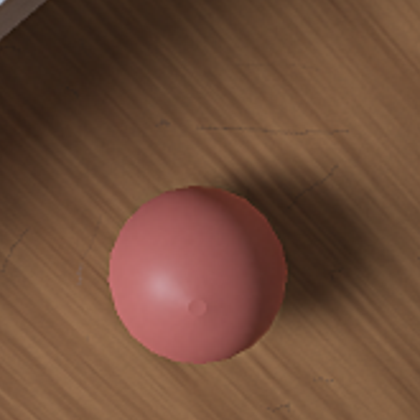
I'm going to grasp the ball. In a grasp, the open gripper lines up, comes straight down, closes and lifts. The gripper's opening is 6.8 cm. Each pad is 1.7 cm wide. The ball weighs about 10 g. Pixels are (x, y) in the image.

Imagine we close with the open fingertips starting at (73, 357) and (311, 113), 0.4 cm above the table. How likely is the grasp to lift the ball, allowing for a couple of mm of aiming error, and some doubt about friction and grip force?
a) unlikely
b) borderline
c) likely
c
